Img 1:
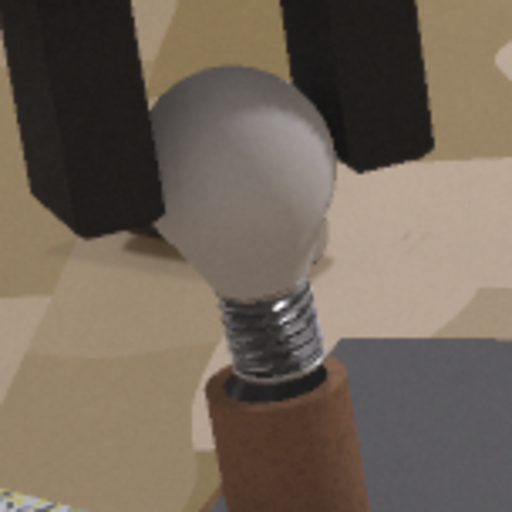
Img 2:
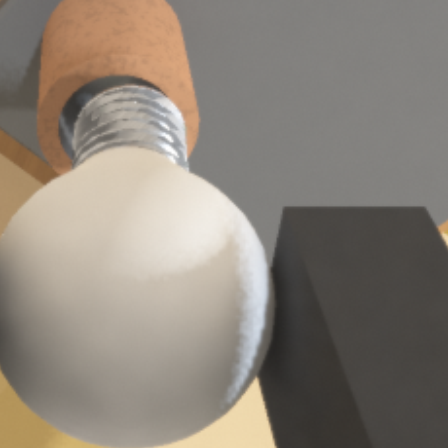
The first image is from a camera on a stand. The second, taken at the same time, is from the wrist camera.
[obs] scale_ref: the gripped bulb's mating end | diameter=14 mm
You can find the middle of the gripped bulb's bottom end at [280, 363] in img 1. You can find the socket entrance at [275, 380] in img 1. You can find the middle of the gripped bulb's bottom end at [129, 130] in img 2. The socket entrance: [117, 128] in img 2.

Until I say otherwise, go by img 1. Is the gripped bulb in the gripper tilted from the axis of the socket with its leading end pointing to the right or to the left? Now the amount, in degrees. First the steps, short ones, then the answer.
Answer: Leading end at [280, 363]
30 mm back along its center line: [236, 173]
If it were straight, that would be at [245, 168]
The difference has a component of 9.1 px to the left
At about 7.19 px/mm, that's 9.1 / 7.19 = 1.3 mm
Its back end leans asin(1.3 / 30) = 2° that way, so its leading end points to the right
Final answer: 2 degrees right

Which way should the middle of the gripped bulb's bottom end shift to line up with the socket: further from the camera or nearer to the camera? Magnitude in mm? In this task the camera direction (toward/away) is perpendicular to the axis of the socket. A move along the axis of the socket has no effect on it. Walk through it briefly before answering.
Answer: Img 1: leading end at [280, 363], socket at [275, 380]
Img 2: leading end at [129, 130], socket at [117, 128]
Let g be the gap along the axis, d the offset away from img 1's camera, and s the offset to the right in img 1
s ≈ 1.1 mm
In img 1 it looks 2.2 mm out along the axis: 0.92 g + 0.4 d = 2.2
In img 2 it looks 0.4 mm out along the axis: 0.52 g - 0.78 d + 0.35 s = 0.4
Solving: g = 1.9 mm, d = 1.2 mm
Final answer: 1.2 mm nearer

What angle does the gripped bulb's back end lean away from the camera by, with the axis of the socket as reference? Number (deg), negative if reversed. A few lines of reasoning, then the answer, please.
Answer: If it were straight, the gripped bulb would be seen about 67° from end-on
It's seen about 64° from end-on
Its back end leans 67 - 64 = 3° nearer to the camera, so its leading end points further from the camera
Final answer: -3
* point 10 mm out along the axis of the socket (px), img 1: [263, 316]
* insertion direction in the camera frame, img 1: [0.09, 0.83, 0.54]
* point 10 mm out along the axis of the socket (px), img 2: [120, 172]
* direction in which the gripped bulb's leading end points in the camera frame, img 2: [0.08, -0.64, 0.76]
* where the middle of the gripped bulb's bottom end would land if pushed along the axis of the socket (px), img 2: [128, 122]
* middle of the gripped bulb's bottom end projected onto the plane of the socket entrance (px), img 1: [282, 375]

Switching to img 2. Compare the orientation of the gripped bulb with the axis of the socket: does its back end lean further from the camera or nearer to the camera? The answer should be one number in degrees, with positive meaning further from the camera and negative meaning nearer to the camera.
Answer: 1

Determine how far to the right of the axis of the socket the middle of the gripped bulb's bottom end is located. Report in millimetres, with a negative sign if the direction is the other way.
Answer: 1.5

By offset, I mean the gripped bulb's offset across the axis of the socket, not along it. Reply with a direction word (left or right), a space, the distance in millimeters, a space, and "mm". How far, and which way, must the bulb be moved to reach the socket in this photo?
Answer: left 1.5 mm
